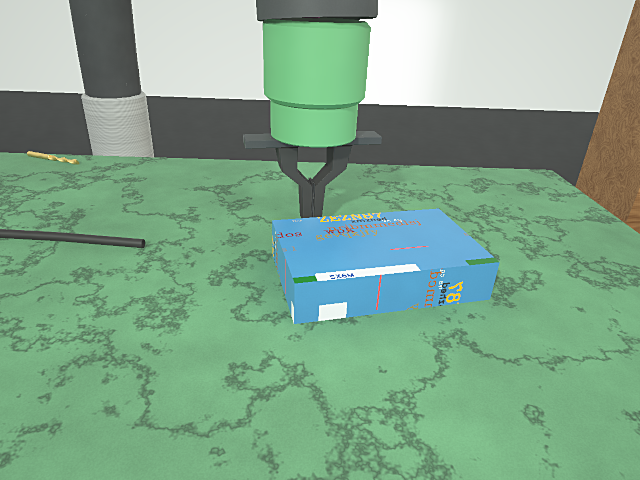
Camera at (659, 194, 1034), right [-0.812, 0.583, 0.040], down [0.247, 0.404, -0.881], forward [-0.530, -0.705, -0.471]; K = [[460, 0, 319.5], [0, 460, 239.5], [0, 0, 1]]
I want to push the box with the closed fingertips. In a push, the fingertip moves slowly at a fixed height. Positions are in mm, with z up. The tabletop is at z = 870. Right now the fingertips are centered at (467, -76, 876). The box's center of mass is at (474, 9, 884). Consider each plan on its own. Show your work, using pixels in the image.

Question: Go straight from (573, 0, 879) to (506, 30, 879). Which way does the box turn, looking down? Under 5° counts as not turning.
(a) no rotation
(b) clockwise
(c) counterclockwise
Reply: Center of mass: (376, 258)
Path: (232, 306) to (357, 295)
Looking along the push, its line passes 32 mm right of the center of mass.
Pushing on the right turns it counterclockwise.
Answer: c

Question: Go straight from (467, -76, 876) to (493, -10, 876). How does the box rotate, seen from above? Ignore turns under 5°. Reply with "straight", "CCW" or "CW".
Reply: Center of mass: (376, 258)
Path: (310, 217) to (334, 262)
Looking along the push, its line passes 25 mm right of the center of mass.
Pushing on the right turns it counterclockwise.
Answer: CCW
